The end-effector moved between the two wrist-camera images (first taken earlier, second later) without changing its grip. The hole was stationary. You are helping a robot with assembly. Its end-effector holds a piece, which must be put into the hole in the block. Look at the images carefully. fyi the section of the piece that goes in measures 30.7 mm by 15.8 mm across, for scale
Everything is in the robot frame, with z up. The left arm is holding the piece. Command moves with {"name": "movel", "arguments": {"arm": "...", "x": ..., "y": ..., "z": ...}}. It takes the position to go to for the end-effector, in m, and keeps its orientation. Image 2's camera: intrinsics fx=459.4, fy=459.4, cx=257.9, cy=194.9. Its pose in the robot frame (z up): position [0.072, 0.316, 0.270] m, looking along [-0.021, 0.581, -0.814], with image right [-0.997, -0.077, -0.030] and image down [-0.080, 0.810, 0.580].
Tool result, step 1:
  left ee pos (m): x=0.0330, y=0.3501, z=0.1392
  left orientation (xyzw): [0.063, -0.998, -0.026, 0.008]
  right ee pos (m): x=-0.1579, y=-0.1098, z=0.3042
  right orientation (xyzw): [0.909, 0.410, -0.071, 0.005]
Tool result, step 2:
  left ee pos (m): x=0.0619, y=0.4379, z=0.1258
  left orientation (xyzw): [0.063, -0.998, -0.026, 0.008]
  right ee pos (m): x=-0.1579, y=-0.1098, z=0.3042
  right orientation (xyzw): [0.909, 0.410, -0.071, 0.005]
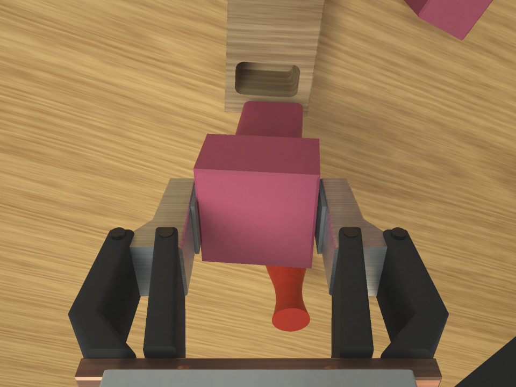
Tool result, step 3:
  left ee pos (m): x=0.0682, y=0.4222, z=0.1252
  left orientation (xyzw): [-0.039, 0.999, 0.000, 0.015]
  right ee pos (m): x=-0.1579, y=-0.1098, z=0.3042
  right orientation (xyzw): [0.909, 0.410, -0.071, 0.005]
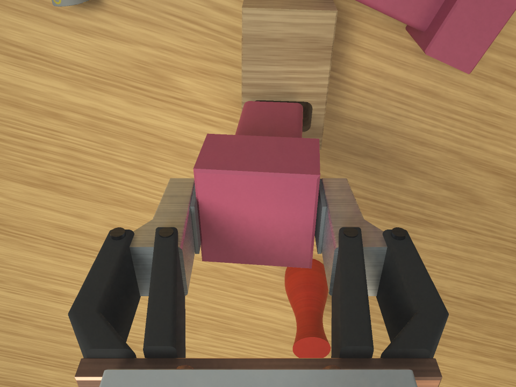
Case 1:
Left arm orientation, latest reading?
[-0.039, 0.999, 0.000, 0.015]
